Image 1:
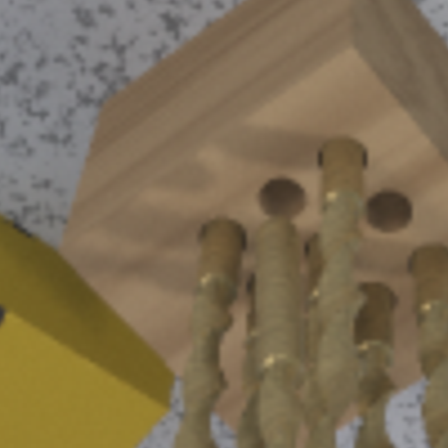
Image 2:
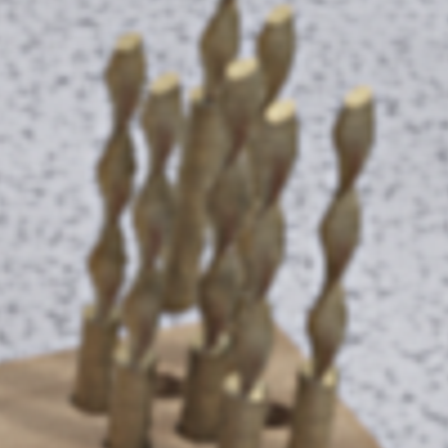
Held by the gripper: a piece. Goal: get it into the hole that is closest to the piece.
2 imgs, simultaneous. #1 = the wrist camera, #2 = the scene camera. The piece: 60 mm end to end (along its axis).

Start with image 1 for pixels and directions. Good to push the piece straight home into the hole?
Not yet. Swing the piece's tail end 3° left, pivoting on its leading end. Shift the piece 1.1 mm away from the camera. Then guide it straight in.
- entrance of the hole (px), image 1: (282, 199)
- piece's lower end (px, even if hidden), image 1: (277, 233)
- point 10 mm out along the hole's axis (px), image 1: (278, 244)
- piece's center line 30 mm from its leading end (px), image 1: (282, 396)
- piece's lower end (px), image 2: (173, 306)
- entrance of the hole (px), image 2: (164, 386)
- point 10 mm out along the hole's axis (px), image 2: (173, 311)
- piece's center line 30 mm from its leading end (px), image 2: (215, 67)
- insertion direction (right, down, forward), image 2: [-0.02, 0.80, 0.60]
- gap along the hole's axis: 9.8 mm
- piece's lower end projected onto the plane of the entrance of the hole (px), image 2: (165, 380)
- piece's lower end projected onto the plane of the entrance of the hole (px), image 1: (280, 189)
